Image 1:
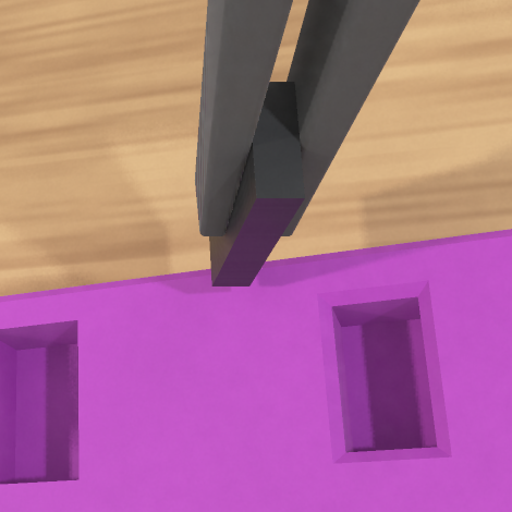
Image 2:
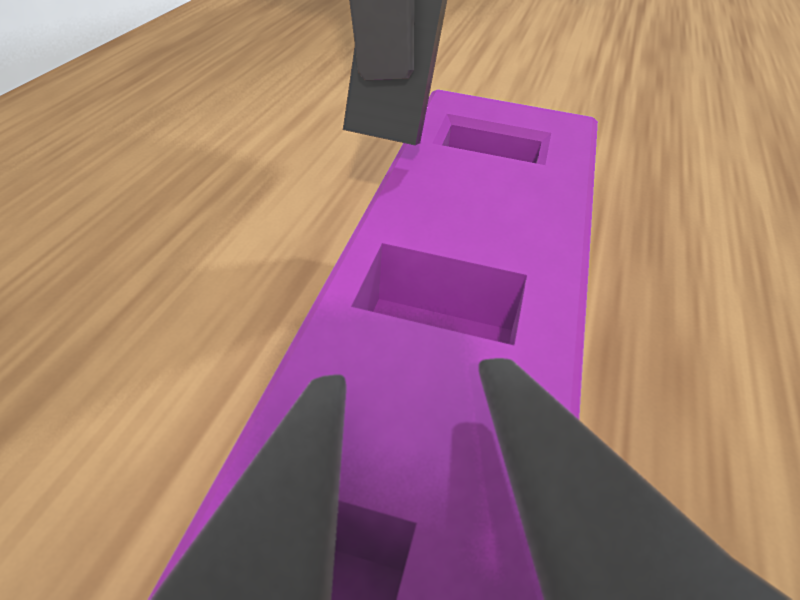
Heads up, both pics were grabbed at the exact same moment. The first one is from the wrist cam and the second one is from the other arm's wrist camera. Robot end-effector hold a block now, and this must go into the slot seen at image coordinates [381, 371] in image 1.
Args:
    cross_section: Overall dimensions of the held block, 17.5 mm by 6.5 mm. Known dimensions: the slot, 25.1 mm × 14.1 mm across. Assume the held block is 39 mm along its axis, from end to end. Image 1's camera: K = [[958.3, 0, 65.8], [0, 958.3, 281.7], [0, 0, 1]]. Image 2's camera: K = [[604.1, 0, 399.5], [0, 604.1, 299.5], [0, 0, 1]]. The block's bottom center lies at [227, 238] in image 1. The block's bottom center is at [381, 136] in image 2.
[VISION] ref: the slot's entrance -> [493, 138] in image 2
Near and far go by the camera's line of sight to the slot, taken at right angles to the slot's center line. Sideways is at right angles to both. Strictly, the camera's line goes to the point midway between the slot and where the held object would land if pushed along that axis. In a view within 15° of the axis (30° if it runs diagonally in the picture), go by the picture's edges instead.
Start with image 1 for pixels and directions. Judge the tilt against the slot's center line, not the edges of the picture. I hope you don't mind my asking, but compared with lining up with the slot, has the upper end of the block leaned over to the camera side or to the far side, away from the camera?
Camera side
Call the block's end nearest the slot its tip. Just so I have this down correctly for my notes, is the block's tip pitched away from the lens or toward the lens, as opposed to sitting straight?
Away
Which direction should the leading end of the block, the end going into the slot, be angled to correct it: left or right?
right
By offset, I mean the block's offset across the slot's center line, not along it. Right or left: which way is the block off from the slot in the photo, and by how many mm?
Left, 11.4 mm
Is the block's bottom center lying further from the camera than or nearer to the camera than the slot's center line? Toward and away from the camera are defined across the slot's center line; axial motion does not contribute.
Further
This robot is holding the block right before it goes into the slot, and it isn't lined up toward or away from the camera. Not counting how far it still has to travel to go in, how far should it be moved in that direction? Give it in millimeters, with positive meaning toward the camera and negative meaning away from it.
+31.1 mm
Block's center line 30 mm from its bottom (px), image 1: [263, 165]
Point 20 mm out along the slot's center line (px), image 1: [369, 340]
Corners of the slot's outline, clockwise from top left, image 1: [330, 303], [417, 293], [436, 445], [344, 450]
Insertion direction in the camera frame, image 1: [0.37, 0.30, 0.88]
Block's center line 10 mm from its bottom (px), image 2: [389, 92]
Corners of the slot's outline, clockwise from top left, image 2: [452, 117], [543, 134], [538, 159], [441, 141]
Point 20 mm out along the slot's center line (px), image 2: [507, 62]
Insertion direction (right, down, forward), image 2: [-0.07, 0.73, 0.68]
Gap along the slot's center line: 6.6 mm
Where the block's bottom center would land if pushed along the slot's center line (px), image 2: [380, 161]
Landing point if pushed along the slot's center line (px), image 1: [236, 251]
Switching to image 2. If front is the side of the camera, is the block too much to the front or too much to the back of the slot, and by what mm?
Too much to the front, 18.4 mm.
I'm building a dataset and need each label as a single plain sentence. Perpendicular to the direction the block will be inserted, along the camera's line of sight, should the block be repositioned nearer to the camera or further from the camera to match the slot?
It should be repositioned further from the camera.
